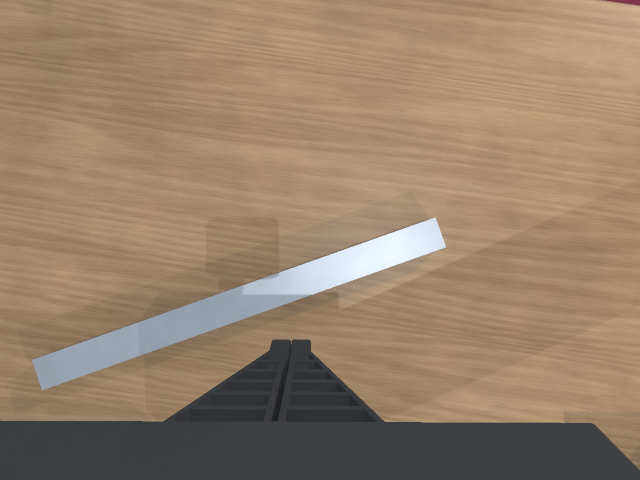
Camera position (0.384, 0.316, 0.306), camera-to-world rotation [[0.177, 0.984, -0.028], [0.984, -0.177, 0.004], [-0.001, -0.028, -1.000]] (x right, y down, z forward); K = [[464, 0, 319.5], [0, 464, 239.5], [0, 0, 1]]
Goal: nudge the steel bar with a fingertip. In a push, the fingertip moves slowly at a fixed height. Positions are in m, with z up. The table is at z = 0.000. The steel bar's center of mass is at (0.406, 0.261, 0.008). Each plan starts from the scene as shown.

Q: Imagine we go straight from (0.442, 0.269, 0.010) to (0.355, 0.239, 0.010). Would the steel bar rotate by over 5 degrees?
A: Yes

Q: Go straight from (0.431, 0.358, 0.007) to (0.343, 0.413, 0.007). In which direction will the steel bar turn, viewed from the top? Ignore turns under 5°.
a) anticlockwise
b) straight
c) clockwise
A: a

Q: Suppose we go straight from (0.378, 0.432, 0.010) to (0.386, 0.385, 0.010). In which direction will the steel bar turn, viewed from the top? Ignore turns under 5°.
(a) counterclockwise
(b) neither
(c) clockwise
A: b

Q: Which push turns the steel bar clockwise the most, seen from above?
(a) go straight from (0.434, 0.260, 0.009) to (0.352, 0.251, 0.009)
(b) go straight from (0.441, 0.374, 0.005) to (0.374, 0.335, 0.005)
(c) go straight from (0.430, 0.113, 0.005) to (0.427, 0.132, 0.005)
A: (a)

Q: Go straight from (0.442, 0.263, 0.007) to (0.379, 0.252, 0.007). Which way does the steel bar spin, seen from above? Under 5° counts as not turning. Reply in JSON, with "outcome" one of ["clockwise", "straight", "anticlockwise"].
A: {"outcome": "clockwise"}

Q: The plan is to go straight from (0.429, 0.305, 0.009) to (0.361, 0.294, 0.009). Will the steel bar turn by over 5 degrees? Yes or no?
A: Yes

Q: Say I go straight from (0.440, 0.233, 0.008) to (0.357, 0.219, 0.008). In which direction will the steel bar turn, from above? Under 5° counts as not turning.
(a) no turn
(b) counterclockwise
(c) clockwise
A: c

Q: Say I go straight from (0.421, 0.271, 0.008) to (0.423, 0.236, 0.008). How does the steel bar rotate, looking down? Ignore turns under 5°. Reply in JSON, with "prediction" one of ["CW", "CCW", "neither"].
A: {"prediction": "neither"}
